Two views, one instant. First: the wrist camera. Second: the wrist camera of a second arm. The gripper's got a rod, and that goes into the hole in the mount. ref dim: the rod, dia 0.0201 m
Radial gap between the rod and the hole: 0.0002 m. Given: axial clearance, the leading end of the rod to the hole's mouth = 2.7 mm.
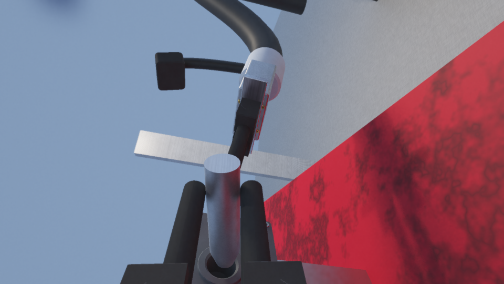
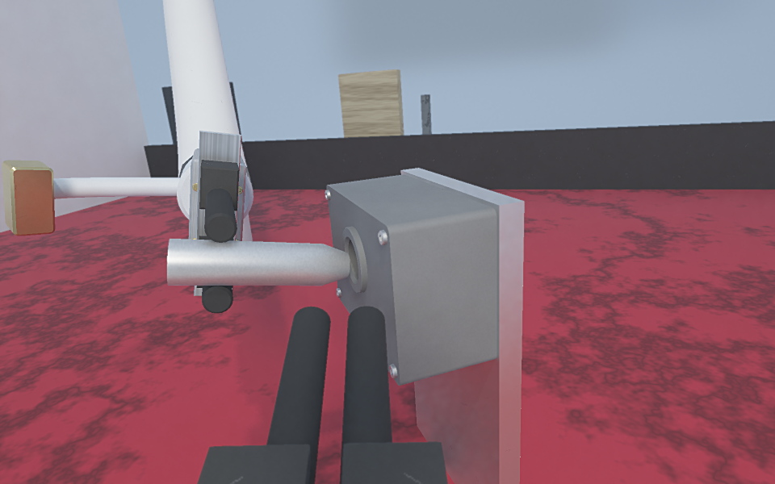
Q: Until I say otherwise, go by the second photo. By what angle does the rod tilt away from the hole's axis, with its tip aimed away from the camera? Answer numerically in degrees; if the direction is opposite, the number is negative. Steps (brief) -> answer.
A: If it were straight, the rod would be seen about 78° from end-on
It's seen about 74° from end-on
Its back end leans 78 - 74 = 4° towards the camera, so its tip points away from the camera
Final answer: 4
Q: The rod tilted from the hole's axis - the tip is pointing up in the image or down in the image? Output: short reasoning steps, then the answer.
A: Tip at (346, 265)
50 mm back along its center line: (239, 263)
If it were straight, that would be at (240, 285)
The difference has a component of 21.8 px up in the image
At about 2.2 px/mm, that's 21.8 / 2.2 = 9.9 mm
Its back end leans asin(9.9 / 50) = 11° that way, so its tip points down in the image
Final answer: Down
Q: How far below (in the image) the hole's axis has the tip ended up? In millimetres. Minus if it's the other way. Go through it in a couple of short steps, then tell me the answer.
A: Tip at (346, 265), hole at (351, 260)
Gap along the axis ≈ 2.7 mm
Pushed straight in, it lands at (351, 264)
Its miss has a component of 3.9 px down in the image
Scale that way ≈ 2.04 px/mm
Offset = 3.9 / 2.04 = 1.9 mm
Final answer: 1.9
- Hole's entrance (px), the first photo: (221, 263)
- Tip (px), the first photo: (225, 260)
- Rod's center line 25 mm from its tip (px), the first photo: (224, 233)
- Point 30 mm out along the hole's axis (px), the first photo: (230, 231)
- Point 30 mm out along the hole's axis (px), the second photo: (289, 271)
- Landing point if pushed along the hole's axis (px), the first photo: (224, 263)
